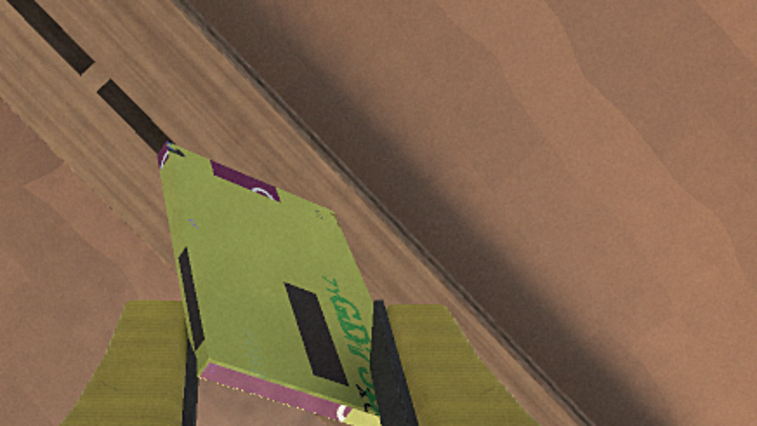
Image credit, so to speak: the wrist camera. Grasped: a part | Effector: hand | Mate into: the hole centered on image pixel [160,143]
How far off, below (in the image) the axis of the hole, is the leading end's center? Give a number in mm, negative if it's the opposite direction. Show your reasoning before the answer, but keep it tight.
Leading end at (248, 183), hole at (160, 143)
Gap along the axis ≈ 31.2 mm
Pushed straight in, it lands at (238, 120)
Its miss has a component of 21.7 px toward the top of the picture
Scale that way ≈ 6.45 px/mm
Offset = 21.7 / 6.45 = 3.4 mm
Answer: -3.4
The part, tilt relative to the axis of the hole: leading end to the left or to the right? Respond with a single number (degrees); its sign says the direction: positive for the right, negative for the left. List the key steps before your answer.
Leading end at (248, 183)
30 mm back along its center line: (312, 387)
If it were straight, that would be at (264, 290)
The difference has a component of 50.3 px to the right
At about 11.36 px/mm, that's 50.3 / 11.36 = 4.4 mm
Its back end leans asin(4.4 / 30) = 8° that way, so its leading end points to the left
Answer: -8
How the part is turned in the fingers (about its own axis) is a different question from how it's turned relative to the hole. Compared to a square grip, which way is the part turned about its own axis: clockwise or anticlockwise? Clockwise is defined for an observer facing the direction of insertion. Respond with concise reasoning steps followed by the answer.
Across its leading end, its midline runs from (243, 190) to (252, 176)
Square in the fingers, that would run from (247, 190) to (248, 176)
So it's rolled about 31° clockwise
Answer: Clockwise
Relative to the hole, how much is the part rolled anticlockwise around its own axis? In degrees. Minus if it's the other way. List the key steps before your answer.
Across its leading end, its midline runs from (243, 190) to (252, 176)
Matched to the hole, that would run from (241, 188) to (254, 177)
So it's rolled about 16° anticlockwise
Answer: +16
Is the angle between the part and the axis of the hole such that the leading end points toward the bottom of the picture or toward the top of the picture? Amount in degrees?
Up, 19°
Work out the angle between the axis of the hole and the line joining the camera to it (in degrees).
15°
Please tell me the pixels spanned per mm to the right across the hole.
6.6
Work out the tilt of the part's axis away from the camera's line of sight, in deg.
38°
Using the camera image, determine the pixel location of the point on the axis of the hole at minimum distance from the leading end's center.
(147, 213)
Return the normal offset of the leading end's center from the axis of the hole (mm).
12.4 mm
